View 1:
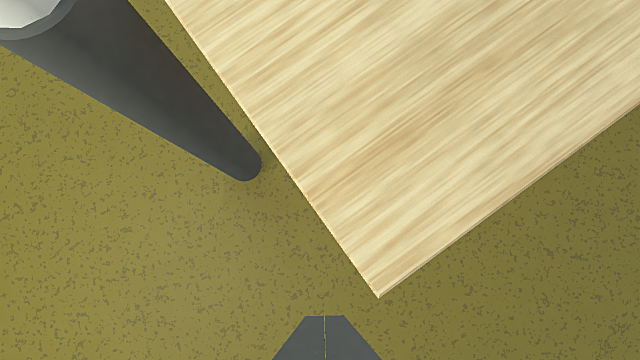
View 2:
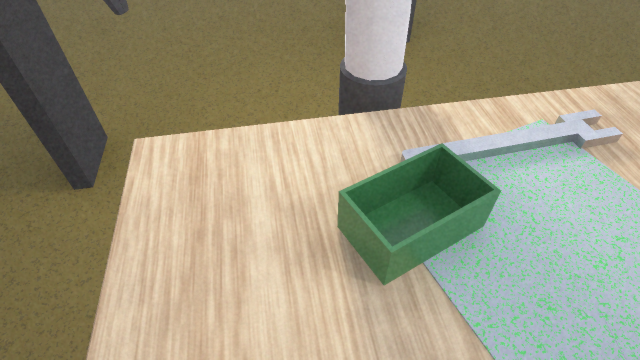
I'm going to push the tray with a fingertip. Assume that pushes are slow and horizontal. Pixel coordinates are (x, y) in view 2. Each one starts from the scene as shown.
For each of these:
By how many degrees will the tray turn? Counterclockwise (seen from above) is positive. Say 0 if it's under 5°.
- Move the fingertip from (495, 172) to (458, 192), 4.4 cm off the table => -8
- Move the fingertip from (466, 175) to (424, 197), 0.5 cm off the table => 17
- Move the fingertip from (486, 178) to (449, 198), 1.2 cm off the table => 0
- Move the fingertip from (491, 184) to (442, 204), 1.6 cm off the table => 0
